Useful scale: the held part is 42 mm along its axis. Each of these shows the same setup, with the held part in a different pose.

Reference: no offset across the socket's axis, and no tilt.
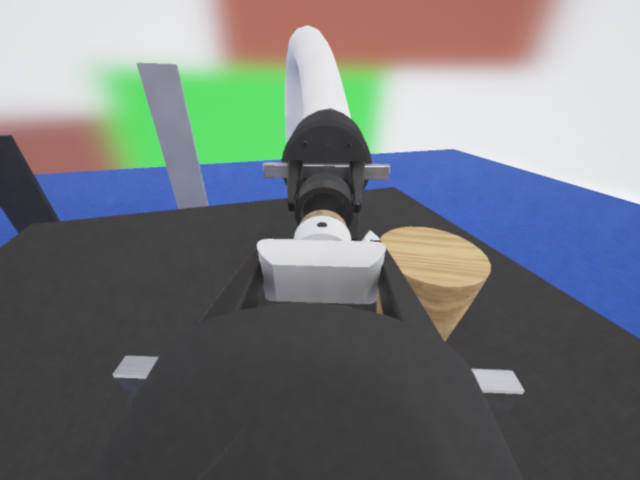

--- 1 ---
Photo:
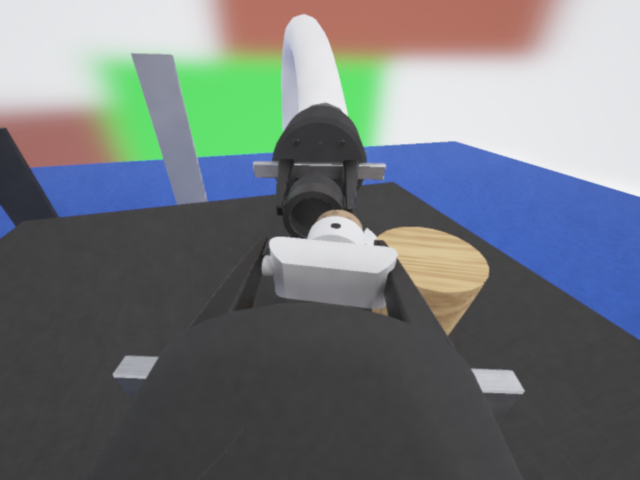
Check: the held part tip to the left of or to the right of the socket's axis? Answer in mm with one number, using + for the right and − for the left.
13.9
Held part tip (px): [338, 229]
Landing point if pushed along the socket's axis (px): [338, 221]

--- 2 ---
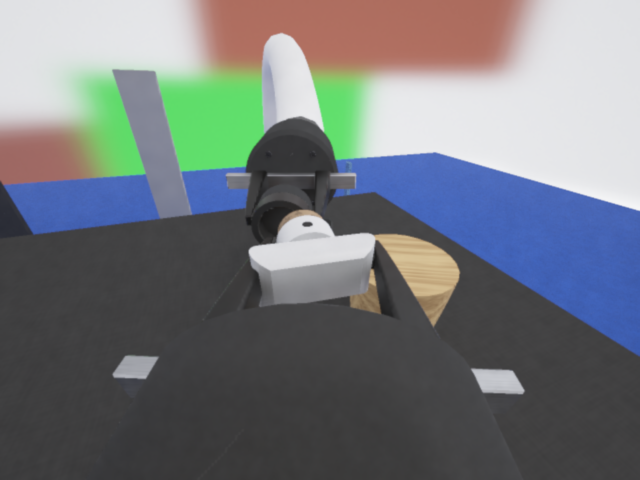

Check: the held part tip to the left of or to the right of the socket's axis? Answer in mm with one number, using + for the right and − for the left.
10.9
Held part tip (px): [301, 230]
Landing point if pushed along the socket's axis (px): [302, 222]
